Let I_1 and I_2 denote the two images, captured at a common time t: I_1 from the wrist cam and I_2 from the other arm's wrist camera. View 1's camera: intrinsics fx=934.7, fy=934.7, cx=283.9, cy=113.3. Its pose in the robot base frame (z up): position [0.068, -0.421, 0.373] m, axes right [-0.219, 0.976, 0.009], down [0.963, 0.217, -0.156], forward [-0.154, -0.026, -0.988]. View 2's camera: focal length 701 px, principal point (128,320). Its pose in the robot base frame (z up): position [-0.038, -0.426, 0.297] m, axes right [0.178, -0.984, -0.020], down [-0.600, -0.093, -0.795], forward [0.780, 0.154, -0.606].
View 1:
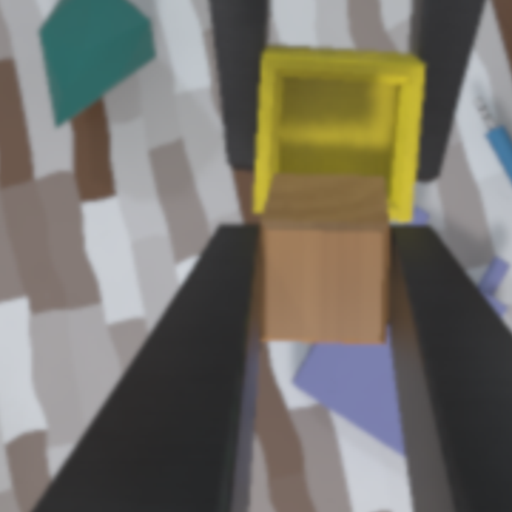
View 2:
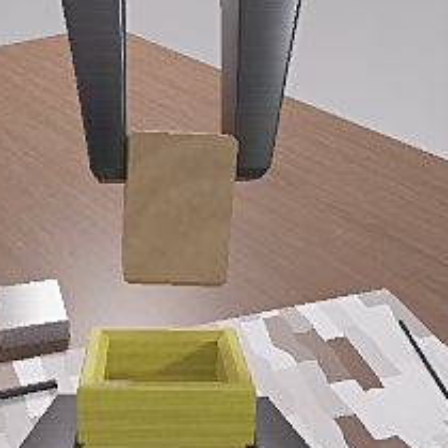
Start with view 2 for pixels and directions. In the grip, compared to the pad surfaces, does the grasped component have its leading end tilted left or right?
Left

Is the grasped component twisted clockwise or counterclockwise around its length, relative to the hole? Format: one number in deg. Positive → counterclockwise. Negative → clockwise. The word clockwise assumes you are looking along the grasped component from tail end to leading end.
3

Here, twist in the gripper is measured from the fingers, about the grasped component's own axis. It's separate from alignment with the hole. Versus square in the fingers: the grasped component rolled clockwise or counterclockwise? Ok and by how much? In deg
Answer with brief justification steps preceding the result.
Across its leading end, its midline runs from (127,273) to (212,276)
Square in the fingers, that would run from (127,273) to (212,276)
So it's rolled about 0°
Answer: 0°

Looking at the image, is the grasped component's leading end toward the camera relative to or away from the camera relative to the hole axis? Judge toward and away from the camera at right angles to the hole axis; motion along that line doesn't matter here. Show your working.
Leading end at (170,275), hole at (164,353)
Gap along the axis ≈ 9.7 mm
Pushed straight in, it lands at (168,328)
Its miss has a component of 25.0 px away from the camera
Scale that way ≈ 2.15 px/mm
Offset = 25.0 / 2.15 = 11.6 mm
Answer: Away

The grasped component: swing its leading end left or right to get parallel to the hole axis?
Right

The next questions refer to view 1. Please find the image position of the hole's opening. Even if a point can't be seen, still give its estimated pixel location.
(338,139)

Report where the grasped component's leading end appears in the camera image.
(328,225)

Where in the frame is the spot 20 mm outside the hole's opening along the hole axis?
(342,165)

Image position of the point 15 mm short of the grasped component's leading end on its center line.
(325,261)

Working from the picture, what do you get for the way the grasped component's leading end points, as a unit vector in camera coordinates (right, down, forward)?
[0.07, -0.21, 0.98]

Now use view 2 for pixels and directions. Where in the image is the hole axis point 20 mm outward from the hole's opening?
(167,230)

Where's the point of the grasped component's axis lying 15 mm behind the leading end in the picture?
(175,186)

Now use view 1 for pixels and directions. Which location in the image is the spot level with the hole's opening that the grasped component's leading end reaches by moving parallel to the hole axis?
(326,209)
